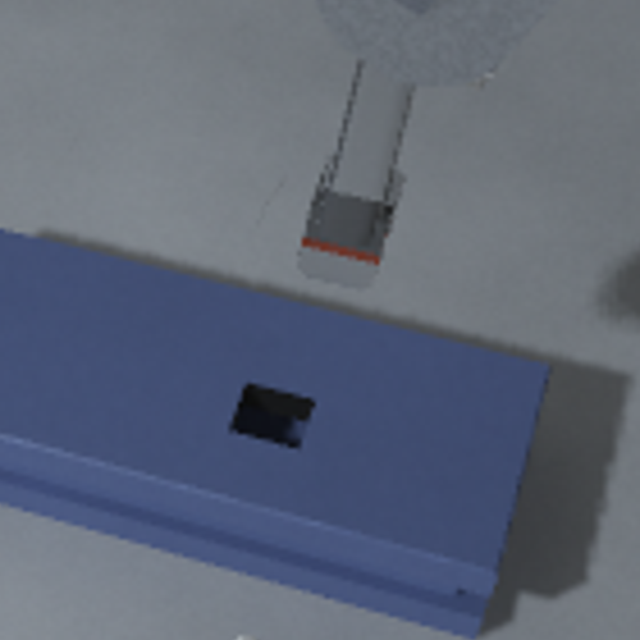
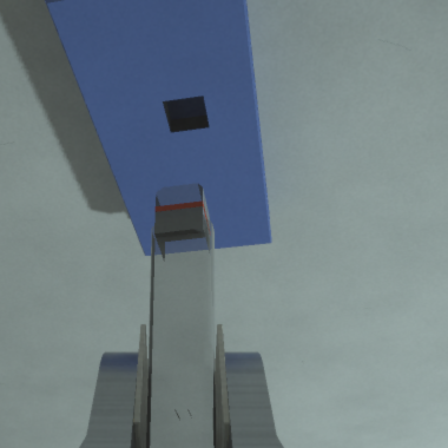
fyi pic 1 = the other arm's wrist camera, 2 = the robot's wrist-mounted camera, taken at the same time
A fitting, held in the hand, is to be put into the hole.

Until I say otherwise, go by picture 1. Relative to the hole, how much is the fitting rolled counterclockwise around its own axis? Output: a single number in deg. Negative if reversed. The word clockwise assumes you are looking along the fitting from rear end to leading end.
0
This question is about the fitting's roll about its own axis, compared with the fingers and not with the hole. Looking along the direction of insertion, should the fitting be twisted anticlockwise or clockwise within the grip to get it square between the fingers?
clockwise
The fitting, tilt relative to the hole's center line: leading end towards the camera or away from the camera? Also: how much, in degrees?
0 degrees
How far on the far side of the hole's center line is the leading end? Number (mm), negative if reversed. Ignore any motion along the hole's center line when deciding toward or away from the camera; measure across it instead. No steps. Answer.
-1
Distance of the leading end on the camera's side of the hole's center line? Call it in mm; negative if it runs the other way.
1
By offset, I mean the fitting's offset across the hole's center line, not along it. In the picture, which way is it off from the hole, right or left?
right
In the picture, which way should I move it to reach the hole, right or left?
left
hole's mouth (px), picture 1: [272, 415]
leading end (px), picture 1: [339, 265]
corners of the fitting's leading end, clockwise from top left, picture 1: [318, 240], [373, 254], [361, 291], [305, 276]
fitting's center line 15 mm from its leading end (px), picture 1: [366, 159]
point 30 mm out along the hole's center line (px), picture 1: [314, 223]
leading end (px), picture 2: [183, 196]
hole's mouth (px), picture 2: [186, 114]
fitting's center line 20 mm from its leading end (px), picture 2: [182, 291]
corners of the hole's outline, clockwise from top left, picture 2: [162, 101], [203, 95], [209, 127], [170, 132]
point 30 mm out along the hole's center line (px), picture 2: [184, 230]
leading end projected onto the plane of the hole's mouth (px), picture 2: [185, 100]
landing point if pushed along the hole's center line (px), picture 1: [301, 425]
